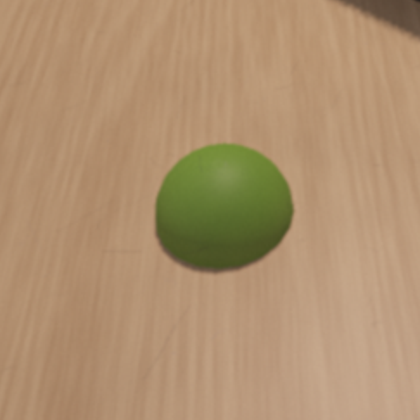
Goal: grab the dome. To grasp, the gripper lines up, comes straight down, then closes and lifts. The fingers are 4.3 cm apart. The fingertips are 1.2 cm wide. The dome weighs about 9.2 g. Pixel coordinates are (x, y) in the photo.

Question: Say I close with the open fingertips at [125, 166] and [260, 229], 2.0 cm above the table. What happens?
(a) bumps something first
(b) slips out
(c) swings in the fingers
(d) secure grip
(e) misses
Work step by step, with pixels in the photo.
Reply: Way in: clear.
Between the pads: nothing. They close 0.1 cm short of it.
Answer: e
